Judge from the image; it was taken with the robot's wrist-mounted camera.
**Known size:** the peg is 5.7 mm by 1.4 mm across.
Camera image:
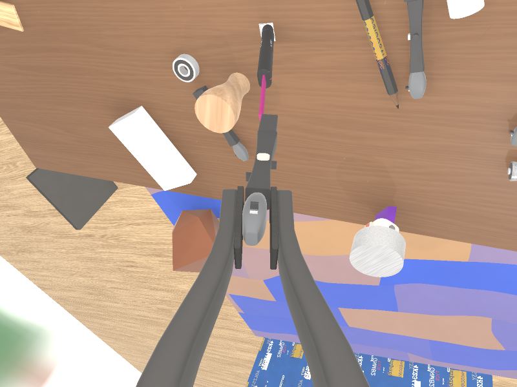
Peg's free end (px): (260, 119)
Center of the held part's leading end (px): (269, 126)
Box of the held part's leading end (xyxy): [260, 113, 278, 138]
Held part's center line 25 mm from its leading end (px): (265, 151)
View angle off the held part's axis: 25 degrees
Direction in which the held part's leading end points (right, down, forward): [0.09, -0.59, 0.80]
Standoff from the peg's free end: 7 mm
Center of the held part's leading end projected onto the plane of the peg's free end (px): (269, 118)

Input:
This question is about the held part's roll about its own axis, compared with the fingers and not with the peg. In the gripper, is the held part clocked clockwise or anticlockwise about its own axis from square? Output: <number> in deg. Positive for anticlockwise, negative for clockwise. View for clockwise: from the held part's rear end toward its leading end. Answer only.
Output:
-1

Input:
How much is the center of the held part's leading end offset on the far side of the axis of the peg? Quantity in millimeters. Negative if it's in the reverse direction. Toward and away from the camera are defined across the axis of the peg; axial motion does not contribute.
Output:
-1

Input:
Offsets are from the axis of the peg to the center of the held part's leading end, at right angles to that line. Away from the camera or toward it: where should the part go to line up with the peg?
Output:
Away from it

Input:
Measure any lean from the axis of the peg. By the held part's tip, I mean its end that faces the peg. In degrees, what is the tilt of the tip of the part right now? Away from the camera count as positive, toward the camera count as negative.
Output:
+7°

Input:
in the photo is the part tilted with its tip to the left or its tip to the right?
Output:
right

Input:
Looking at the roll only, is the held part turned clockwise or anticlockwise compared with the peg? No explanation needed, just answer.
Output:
Clockwise
